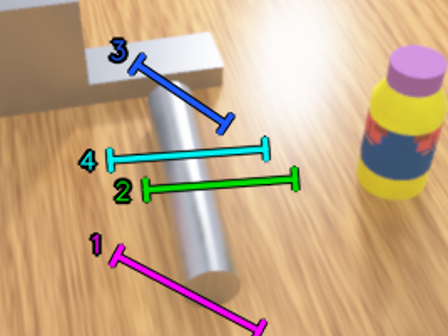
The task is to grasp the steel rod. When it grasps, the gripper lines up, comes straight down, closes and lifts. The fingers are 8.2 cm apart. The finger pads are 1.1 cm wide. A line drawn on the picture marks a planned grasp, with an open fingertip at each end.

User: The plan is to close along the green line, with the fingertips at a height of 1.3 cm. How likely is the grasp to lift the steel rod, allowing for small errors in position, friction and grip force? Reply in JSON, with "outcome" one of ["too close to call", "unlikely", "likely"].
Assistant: {"outcome": "likely"}
